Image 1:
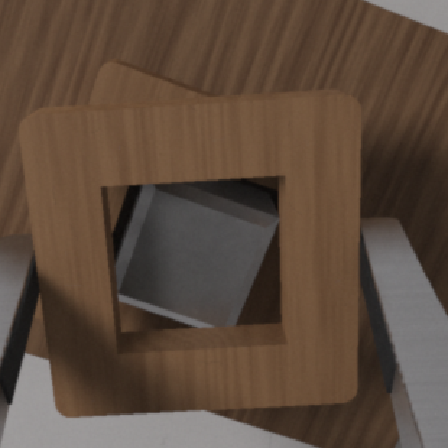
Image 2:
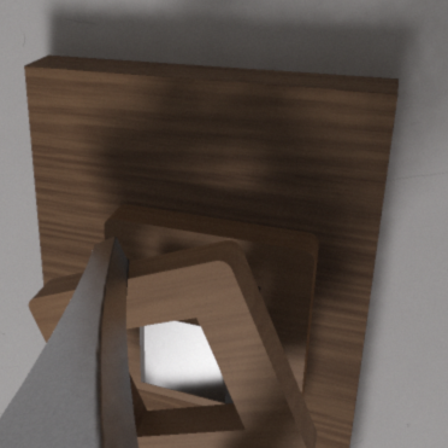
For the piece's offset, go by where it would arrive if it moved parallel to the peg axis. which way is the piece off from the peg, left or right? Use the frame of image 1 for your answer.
right
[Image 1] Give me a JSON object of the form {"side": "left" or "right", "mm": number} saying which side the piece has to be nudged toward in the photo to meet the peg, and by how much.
{"side": "left", "mm": 1.1}
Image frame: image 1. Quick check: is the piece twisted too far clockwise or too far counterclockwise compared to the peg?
counterclockwise
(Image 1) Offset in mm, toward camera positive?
1.8 mm
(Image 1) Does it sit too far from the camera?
No.
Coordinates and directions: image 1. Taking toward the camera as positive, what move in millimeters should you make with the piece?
-1.8 mm
